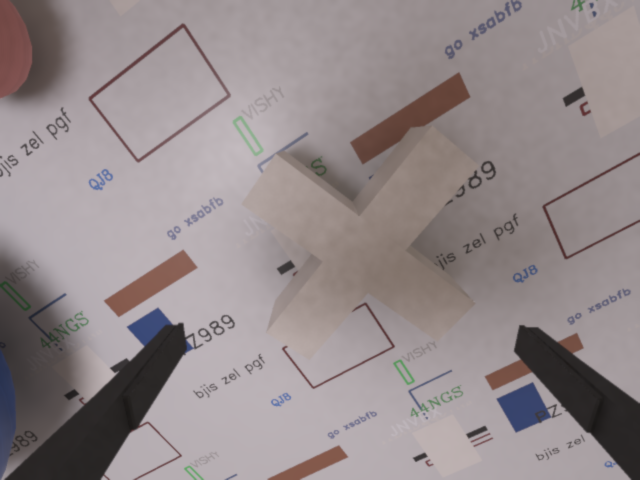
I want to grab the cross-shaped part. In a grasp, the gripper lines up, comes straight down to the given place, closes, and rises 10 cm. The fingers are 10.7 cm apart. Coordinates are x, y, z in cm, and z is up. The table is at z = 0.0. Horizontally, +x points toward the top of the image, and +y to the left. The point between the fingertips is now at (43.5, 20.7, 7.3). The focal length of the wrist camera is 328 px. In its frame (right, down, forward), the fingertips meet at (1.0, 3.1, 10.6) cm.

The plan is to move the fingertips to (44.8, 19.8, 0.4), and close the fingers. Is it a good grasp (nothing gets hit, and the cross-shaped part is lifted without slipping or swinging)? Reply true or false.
true

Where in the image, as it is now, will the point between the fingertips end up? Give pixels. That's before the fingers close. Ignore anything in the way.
(358, 236)

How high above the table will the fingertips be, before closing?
0.4 cm

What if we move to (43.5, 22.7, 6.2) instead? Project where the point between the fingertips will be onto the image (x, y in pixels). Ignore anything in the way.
(291, 318)

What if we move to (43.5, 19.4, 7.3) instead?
(388, 336)

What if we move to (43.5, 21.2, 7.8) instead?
(334, 346)

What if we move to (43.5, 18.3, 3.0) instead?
(396, 281)

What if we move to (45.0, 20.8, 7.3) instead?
(349, 295)

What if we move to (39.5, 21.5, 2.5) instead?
(324, 351)

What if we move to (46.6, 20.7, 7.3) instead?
(353, 246)

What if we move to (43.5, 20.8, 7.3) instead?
(347, 336)
